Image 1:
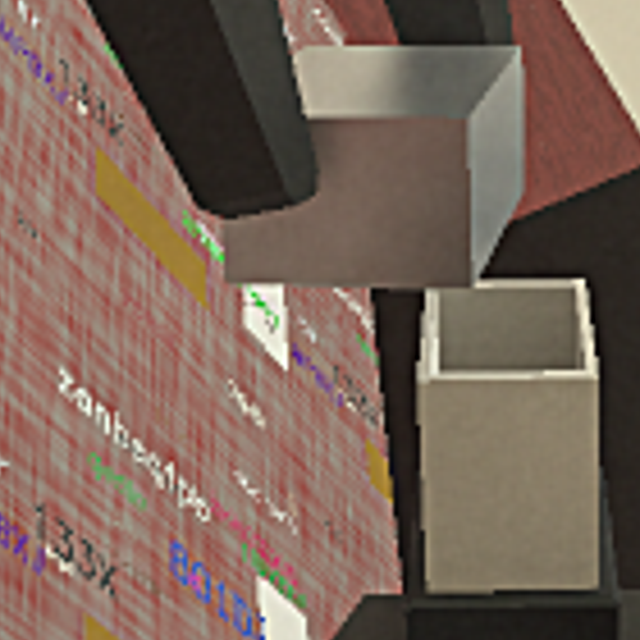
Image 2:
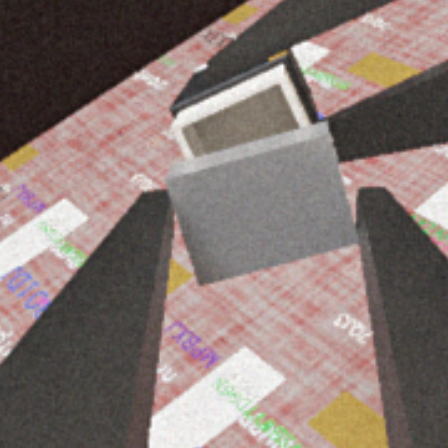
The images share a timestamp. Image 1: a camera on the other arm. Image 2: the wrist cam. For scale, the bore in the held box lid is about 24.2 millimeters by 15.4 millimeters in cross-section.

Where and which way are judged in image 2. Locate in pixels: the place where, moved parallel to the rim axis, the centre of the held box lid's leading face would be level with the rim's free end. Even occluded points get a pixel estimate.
(265, 183)
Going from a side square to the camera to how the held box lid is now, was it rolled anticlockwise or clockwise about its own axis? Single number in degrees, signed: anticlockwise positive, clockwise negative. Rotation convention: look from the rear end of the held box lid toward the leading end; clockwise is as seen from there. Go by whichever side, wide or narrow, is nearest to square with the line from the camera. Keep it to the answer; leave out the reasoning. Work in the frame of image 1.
-12
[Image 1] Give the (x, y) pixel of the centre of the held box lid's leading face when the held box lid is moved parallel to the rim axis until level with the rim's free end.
(389, 328)
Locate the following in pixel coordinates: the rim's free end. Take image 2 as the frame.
(243, 135)
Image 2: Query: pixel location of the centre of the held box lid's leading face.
(265, 193)
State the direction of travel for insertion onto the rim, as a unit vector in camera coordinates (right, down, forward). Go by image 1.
[0.01, 0.92, 0.40]
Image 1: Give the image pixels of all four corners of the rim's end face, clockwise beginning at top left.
(426, 283), (584, 279), (598, 376), (417, 380)
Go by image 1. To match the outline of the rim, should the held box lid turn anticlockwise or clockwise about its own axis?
anticlockwise
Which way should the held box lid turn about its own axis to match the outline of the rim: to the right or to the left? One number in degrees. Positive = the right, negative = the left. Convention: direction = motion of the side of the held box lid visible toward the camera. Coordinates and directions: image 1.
9
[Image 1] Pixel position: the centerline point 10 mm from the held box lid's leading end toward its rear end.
(380, 118)
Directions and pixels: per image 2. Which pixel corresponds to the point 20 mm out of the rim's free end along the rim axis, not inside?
(240, 155)
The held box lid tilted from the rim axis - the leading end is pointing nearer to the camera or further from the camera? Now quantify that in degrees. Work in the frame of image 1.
nearer, 1 degree
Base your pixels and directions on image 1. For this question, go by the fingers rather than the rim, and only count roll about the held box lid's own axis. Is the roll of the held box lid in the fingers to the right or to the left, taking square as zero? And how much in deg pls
right, 16 degrees
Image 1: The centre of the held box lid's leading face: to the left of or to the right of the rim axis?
left
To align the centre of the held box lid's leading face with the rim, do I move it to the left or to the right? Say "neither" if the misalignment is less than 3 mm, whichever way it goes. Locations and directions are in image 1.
right
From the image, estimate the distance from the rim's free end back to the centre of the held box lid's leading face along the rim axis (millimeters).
8.1 mm
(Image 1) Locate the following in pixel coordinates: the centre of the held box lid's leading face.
(385, 236)
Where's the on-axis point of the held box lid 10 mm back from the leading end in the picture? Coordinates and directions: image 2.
(263, 207)
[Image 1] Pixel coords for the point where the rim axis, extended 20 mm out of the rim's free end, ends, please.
(501, 94)
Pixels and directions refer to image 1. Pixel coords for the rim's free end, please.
(506, 326)
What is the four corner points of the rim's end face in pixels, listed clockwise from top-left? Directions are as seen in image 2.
(170, 127), (284, 74), (316, 144), (204, 195)
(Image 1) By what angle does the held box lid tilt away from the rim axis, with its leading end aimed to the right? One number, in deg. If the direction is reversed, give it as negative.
0
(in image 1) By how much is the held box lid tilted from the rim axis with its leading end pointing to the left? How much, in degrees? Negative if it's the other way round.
0
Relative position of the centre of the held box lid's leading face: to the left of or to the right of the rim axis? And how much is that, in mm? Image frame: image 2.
right, 4.0 mm
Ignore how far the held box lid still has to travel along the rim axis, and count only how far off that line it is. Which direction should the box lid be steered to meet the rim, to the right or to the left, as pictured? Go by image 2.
It should be steered to the left.
